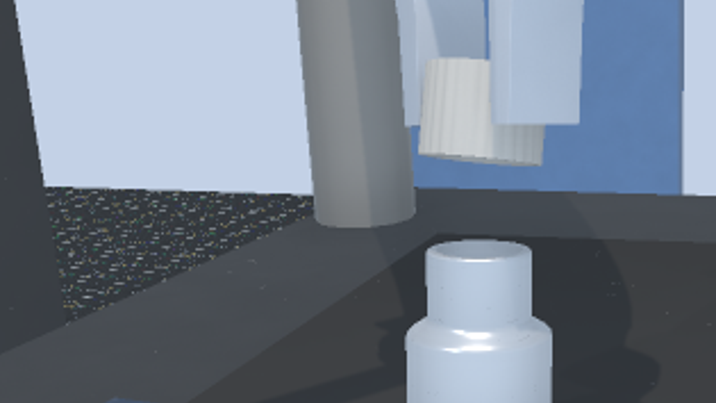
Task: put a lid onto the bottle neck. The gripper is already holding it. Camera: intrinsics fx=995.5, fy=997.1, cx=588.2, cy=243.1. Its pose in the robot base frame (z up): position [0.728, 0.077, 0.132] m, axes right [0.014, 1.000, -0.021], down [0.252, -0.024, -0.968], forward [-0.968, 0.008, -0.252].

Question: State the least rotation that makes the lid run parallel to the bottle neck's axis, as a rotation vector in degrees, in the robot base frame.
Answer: [4, 9, 0]
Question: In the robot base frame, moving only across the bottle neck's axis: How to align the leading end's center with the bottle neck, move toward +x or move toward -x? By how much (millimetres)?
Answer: Hard to tell from this view: probably between 7.0 mm -x and 6.0 mm +x. A closer look or another angle would help.
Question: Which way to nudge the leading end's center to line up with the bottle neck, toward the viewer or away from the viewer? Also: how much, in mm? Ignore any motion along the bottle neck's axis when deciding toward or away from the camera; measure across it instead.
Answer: Hard to tell from this view: probably between 6.0 mm toward and 8.0 mm away. A closer look or another angle would help.
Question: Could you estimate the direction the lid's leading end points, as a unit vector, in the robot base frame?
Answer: [0.23, -0.11, -0.97]
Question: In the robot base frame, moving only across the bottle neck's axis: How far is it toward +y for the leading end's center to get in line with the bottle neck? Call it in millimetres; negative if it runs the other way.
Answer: -0.2
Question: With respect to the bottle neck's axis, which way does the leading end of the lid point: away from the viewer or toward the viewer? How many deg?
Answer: toward, 9°
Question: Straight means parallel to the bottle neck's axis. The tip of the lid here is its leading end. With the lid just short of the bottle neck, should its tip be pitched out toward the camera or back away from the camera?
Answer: Back away from the camera
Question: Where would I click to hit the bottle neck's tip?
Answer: [479, 249]
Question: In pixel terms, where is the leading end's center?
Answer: [480, 160]
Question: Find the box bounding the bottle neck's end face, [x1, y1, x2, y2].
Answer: [428, 240, 529, 259]
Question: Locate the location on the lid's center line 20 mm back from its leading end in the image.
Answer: [486, 87]
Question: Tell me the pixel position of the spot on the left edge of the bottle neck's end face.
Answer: [428, 249]
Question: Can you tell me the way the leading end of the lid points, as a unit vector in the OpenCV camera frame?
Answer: [-0.09, 1.00, 0.02]
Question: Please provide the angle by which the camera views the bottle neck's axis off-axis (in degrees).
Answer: 79°
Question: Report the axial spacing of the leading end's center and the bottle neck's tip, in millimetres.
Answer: 24.8 mm
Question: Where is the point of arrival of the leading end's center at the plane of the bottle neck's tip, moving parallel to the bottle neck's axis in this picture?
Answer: [480, 249]
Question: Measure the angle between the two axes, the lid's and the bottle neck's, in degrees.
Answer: 10°
